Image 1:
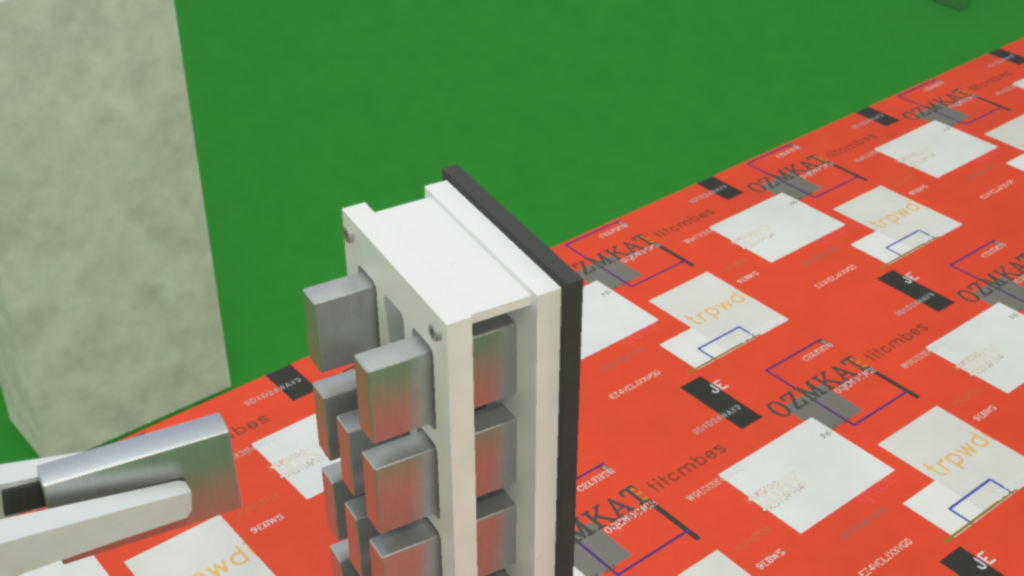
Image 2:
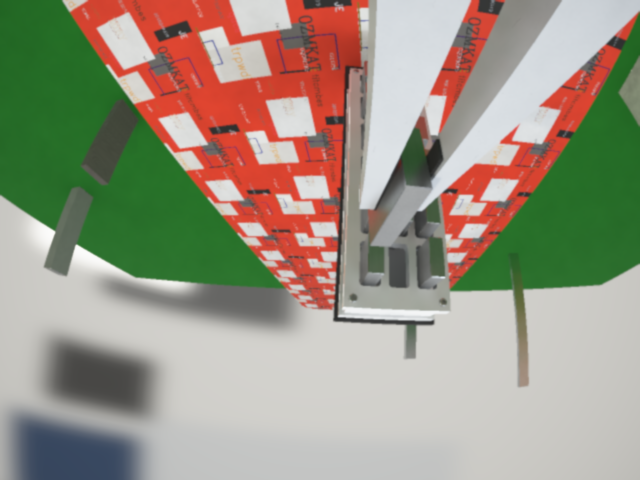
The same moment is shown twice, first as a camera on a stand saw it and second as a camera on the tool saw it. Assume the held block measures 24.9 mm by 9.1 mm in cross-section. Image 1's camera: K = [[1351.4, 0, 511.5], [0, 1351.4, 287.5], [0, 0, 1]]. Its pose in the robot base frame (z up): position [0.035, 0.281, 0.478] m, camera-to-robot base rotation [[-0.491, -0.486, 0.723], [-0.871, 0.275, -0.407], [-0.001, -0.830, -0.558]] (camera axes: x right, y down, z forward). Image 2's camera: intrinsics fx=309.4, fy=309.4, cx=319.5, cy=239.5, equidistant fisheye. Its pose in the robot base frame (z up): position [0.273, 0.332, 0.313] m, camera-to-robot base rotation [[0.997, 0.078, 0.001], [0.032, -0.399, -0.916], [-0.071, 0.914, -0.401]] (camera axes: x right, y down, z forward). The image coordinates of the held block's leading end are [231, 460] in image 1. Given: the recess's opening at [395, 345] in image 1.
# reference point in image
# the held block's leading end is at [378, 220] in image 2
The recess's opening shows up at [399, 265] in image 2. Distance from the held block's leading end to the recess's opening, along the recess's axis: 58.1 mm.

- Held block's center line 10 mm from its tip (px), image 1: [192, 472]
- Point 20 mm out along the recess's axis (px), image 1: [331, 366]
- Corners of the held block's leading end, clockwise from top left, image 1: [219, 411], [229, 430], [242, 508], [232, 488]
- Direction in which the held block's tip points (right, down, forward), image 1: [0.90, -0.25, 0.37]
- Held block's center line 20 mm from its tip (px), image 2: [391, 196]
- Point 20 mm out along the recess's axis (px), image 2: [408, 253]
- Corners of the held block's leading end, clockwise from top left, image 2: [366, 194], [386, 196], [390, 247], [369, 246]
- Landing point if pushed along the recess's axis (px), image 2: [358, 264]
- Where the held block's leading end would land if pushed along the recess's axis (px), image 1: [435, 390]
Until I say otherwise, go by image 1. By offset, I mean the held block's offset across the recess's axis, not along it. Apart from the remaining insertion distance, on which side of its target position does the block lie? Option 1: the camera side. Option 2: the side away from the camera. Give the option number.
1
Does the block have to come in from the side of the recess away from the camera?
No
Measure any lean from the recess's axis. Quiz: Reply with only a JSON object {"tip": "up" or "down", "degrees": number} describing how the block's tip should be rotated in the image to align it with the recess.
{"tip": "up", "degrees": 2}
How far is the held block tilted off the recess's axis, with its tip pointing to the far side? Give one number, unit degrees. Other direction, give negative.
-2
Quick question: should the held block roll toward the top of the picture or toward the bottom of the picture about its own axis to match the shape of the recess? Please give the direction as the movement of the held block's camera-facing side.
Down
